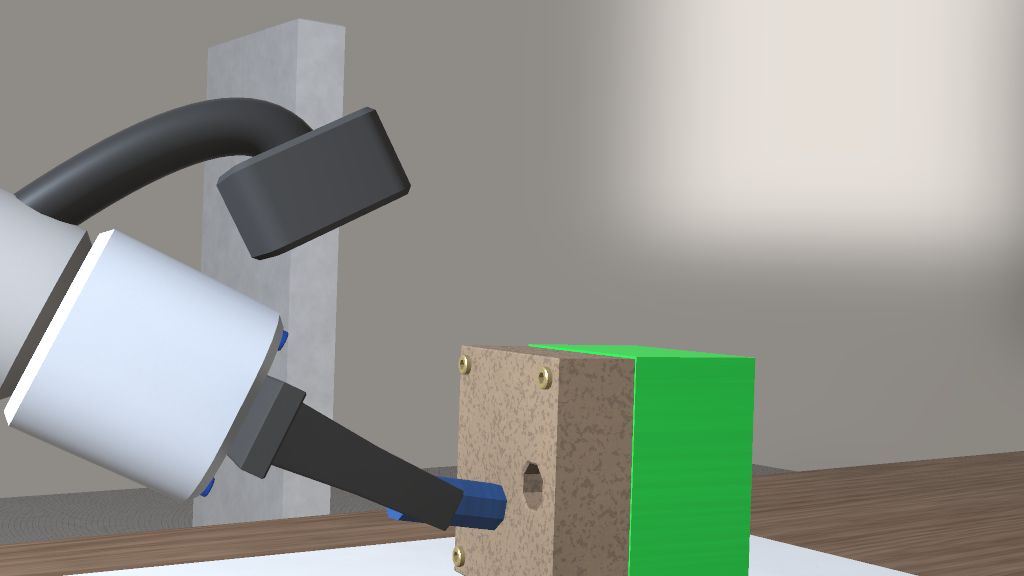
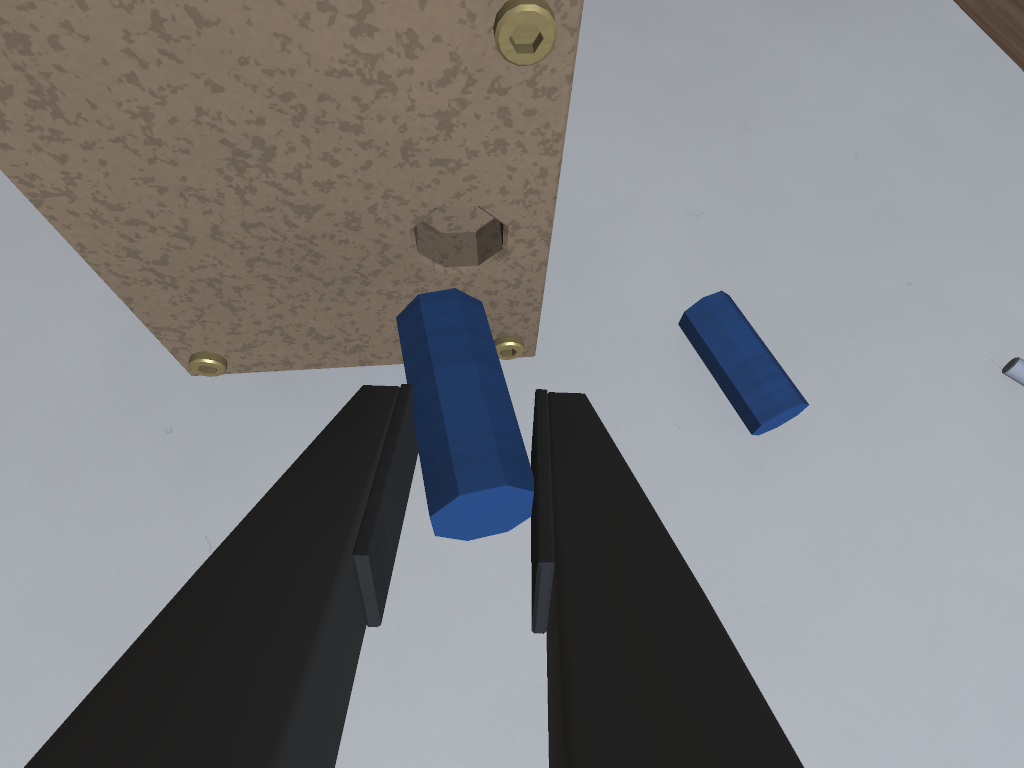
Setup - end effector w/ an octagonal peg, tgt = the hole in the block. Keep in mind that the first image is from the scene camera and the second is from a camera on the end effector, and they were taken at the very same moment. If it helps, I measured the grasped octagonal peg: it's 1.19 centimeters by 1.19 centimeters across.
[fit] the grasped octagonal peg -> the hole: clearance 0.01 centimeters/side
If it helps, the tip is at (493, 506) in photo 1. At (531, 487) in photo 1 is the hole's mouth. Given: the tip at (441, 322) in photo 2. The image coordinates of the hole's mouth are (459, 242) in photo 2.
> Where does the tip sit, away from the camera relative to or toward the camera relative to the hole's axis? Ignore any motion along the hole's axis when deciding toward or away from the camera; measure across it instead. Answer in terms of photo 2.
away

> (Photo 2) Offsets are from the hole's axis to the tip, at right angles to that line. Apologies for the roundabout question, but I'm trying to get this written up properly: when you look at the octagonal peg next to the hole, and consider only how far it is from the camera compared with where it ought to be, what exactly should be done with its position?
Move it closer to the camera

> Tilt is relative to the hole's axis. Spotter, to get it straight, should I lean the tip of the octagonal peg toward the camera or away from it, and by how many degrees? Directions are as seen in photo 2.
Toward the camera, 10°

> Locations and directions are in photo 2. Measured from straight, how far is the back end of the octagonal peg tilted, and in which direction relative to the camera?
10°, toward the camera
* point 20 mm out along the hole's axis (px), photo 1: (462, 489)
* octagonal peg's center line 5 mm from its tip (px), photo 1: (477, 504)
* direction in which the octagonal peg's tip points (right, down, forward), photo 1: [0.81, 0.19, 0.55]
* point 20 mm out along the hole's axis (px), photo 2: (467, 367)
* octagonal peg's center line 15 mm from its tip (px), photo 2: (461, 408)
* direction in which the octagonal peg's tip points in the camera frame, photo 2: [-0.23, -0.78, 0.58]
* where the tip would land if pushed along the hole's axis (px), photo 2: (439, 267)
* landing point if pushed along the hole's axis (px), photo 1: (525, 504)

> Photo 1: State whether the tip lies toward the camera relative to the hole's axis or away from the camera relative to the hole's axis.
away

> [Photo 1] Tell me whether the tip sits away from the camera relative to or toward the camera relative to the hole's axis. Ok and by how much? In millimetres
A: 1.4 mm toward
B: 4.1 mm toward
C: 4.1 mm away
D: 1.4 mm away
C

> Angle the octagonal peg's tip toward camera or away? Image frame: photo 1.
toward

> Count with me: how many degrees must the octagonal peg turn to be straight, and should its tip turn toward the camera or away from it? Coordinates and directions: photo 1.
10 degrees, toward the camera.
